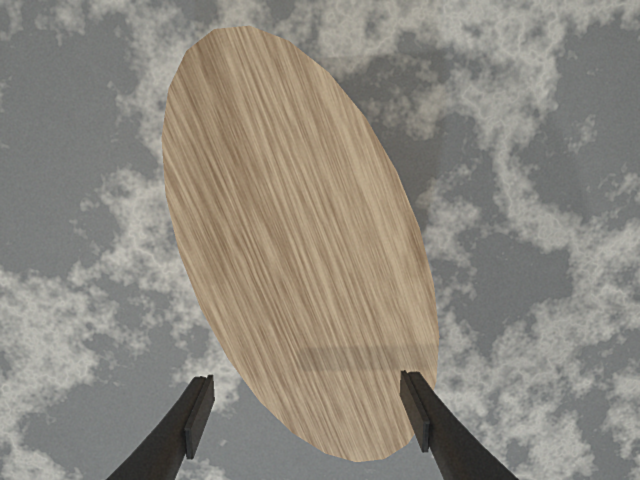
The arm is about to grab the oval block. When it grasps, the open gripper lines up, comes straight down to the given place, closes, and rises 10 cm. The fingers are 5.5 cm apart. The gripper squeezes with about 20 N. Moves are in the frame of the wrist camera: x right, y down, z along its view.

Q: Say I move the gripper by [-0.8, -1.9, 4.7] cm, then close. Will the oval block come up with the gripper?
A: No.
